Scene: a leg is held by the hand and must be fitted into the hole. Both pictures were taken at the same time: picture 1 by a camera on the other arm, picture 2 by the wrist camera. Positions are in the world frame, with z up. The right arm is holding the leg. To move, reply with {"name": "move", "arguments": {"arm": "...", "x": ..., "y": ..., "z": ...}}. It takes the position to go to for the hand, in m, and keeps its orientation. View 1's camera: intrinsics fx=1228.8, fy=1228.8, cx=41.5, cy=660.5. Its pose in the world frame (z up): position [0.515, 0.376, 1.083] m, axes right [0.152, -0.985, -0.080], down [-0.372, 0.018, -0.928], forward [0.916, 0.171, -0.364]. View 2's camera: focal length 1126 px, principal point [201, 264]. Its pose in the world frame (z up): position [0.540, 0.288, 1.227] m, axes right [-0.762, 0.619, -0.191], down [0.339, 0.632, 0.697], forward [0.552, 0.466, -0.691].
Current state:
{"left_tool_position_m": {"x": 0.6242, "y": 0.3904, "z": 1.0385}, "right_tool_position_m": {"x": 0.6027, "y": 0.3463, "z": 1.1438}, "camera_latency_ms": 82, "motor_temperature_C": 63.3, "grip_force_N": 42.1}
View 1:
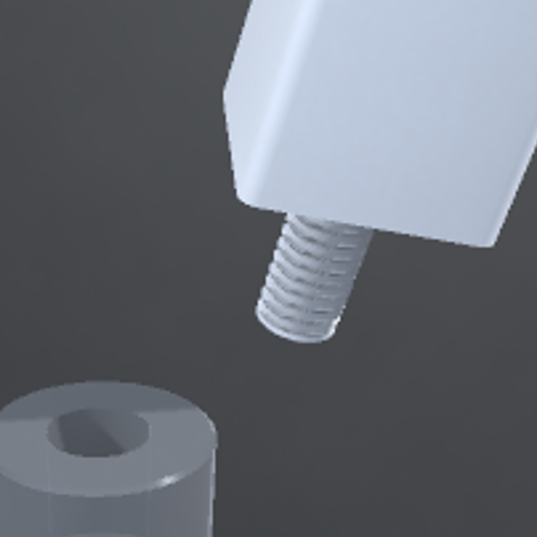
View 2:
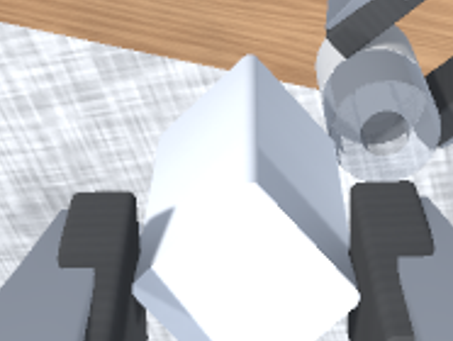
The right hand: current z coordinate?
1.1438 m
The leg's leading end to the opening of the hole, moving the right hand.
{"name": "move", "arguments": {"arm": "right", "x": 0.5853, "y": 0.3636, "z": 1.1376}}
